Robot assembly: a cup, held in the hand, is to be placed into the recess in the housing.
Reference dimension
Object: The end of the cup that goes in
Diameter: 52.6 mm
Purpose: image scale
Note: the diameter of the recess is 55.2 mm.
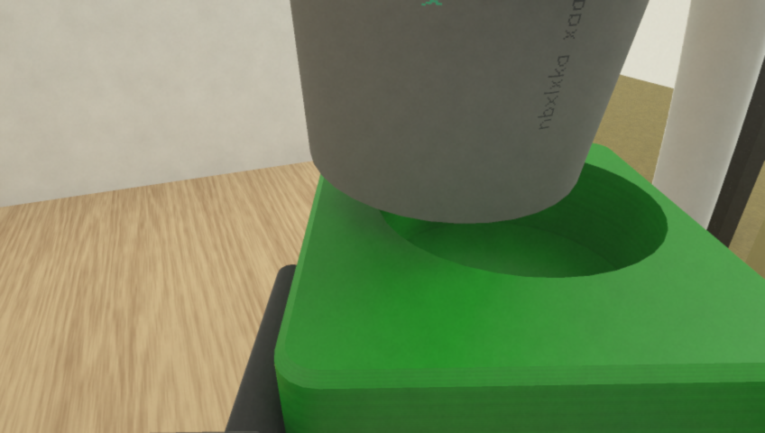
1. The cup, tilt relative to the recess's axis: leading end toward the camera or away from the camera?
away
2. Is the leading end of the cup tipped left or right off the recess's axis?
left
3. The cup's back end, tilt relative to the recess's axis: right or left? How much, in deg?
right, 4°
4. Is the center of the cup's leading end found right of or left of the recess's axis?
left
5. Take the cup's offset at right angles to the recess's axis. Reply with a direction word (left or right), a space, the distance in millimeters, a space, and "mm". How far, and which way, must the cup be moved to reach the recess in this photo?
right 15.0 mm
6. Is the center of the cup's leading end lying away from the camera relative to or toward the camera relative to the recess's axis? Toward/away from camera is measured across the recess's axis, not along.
away
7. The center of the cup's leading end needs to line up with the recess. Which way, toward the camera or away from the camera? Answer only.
toward
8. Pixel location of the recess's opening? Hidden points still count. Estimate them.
[513, 197]
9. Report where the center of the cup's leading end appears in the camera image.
[442, 144]
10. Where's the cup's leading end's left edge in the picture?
[316, 129]
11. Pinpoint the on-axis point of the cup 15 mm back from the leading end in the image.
[451, 71]
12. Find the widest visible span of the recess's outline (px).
290 px
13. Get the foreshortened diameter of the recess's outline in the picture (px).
124 px
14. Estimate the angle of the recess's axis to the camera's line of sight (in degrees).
64°
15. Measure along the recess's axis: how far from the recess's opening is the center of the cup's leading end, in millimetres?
9.8 mm
